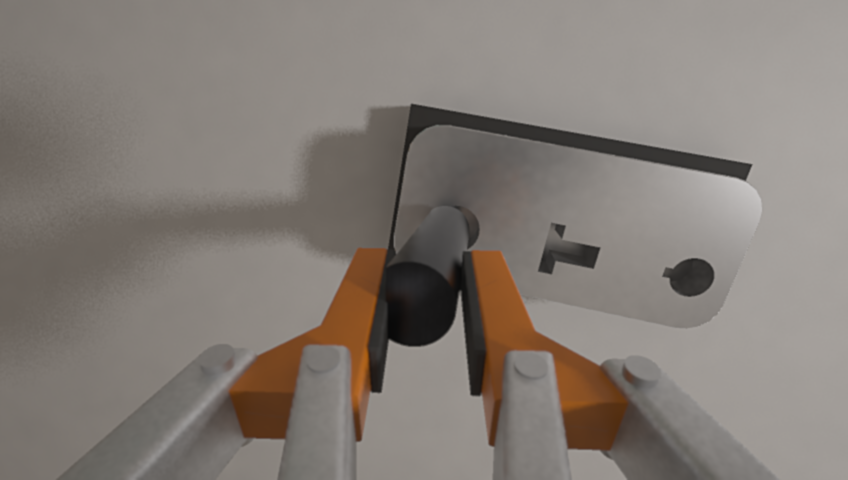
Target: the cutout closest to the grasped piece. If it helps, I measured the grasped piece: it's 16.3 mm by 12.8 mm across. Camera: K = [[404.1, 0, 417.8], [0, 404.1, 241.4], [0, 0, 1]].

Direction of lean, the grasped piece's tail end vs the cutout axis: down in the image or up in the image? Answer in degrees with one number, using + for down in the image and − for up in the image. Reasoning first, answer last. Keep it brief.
Tip at [445, 230]
50 mm back along its center line: [423, 277]
If it were straight, that would be at [426, 285]
The difference has a component of 8.1 px up in the image
At about 4.34 px/mm, that's 8.1 / 4.34 = 1.9 mm
Its tail end leans asin(1.9 / 50) = 2° that way, so its tip points down in the image
=> -2

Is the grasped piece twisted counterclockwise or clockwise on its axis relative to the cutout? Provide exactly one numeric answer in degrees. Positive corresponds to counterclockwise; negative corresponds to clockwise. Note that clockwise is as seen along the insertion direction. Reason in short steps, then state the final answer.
Across its tip, its midline runs from [426, 229] to [464, 231]
Matched to the cutout, that would run from [426, 226] to [463, 234]
So it's rolled about 8° counterclockwise
=> +8

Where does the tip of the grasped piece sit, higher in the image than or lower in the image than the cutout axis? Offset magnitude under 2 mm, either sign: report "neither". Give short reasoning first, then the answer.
Tip at [445, 230], cutout at [455, 229]
Gap along the axis ≈ 6.6 mm
Pushed straight in, it lands at [446, 225]
Its miss has a component of 3.5 px up in the image
Scale that way ≈ 2.78 px/mm
Offset = 3.5 / 2.78 = 1.3 mm
=> neither

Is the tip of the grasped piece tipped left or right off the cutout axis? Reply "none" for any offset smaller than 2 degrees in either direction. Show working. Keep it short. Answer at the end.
Tip at [445, 230]
50 mm back along its center line: [423, 277]
If it were straight, that would be at [426, 285]
The difference has a component of 3.3 px left
At about 4.61 px/mm, that's 3.3 / 4.61 = 0.7 mm
Its tail end leans asin(0.7 / 50) = 1° that way, so its tip points right
=> none
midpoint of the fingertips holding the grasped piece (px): [428, 268]
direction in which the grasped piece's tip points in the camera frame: [0.16, -0.23, 0.96]
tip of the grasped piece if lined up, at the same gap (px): [454, 234]
